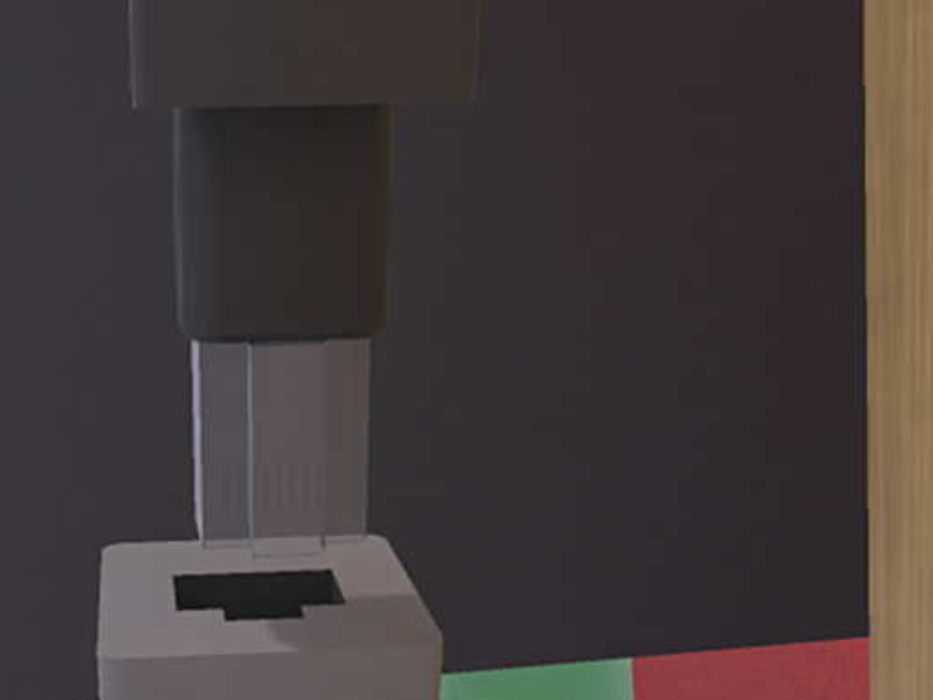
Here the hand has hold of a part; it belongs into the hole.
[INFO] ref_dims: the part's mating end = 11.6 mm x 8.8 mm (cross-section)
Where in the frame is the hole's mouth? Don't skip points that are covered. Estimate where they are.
[256, 589]
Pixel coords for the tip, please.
[278, 532]
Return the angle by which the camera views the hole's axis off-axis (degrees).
68°
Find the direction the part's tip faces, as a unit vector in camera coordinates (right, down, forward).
[0.02, 0.96, 0.30]
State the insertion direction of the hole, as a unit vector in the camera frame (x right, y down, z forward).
[0.02, 0.95, 0.30]
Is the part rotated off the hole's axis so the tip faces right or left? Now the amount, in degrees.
0°
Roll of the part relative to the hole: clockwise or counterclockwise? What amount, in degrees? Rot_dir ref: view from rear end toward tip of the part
counterclockwise, 1°
